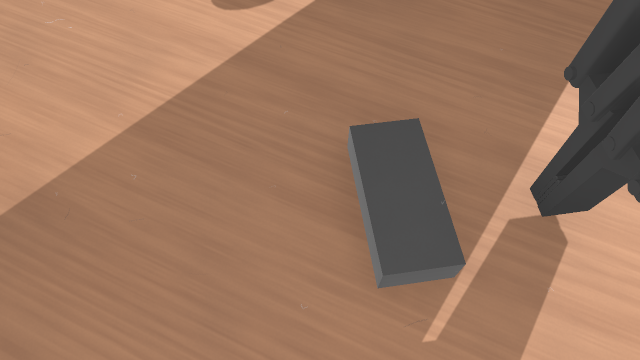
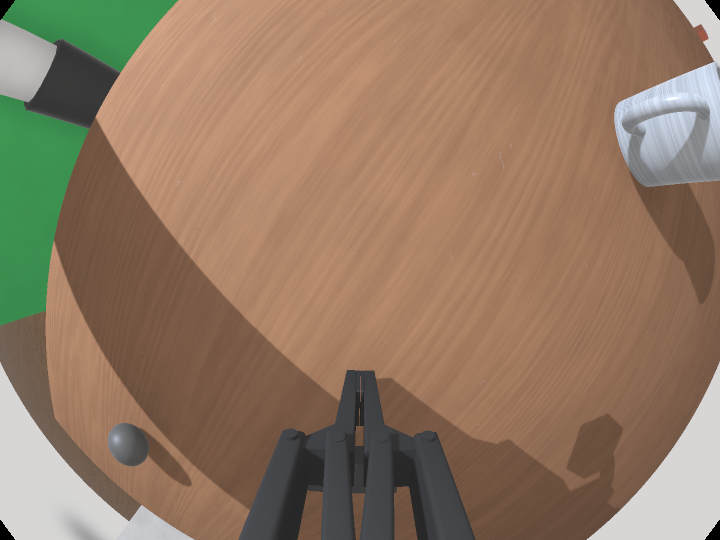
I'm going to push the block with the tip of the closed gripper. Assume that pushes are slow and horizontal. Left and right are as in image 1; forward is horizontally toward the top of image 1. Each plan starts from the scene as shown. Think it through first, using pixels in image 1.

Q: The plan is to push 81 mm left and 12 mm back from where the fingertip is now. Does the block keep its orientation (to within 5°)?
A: Center of mass: (399, 198)
Path: (558, 199) to (361, 225)
Looking along the push, its line passes 10 mm left of the center of mass.
Pushing on the left turns it clockwise.
Answer: No.

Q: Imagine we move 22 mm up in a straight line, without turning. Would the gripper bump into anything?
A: Path of the gripper's tip: (558, 199) to (588, 170)
Height above the table: 8 mm to 30 mm
Nothing is in the way.
Answer: No

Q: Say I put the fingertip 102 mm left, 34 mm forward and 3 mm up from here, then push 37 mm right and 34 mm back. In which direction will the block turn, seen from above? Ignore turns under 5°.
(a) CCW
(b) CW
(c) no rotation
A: Center of mass: (399, 198)
Path: (311, 126) to (402, 195)
The line of the push goes through the center of mass.
The fingertip meets that side 51° from head-on, so it slides along it, and the force ends up left of the center of mass.
That turns it clockwise.
Answer: b

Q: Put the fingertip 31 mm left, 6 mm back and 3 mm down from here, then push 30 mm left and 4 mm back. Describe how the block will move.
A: Center of mass: (399, 198)
Path: (483, 214) to (411, 223)
Looking along the push, its line passes 11 mm left of the center of mass.
Pushing on the left turns it clockwise.
Answer: It slides, and turns clockwise by about 25° (seen from above).

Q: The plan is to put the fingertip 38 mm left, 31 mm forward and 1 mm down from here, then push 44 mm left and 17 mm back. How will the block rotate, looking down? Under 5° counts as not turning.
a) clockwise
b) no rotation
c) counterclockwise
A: Center of mass: (399, 198)
Path: (454, 138) to (358, 170)
Looking along the push, its line passes 19 mm right of the center of mass.
Pushing on the right turns it counterclockwise.
Answer: c

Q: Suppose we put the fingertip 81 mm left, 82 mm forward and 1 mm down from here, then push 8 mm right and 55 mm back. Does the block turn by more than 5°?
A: Center of mass: (399, 198)
Path: (353, 56) to (376, 146)
Looking along the push, its line passes 4 mm right of the center of mass.
That leaves almost no lever to turn it.
Answer: No.

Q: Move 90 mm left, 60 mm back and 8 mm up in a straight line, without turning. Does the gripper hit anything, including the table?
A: Path of the gripper's tip: (558, 199) to (344, 351)
Height above the table: 8 mm to 16 mm
After 45 mm, a finger hits the block at (459, 262).
Answer: Yes

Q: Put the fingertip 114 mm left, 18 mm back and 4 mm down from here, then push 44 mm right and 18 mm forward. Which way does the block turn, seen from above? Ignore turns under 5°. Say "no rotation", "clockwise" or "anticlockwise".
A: Center of mass: (399, 198)
Path: (278, 243) to (386, 204)
Looking along the push, its line passes 1 mm left of the center of mass.
That leaves almost no lever to turn it.
Answer: no rotation
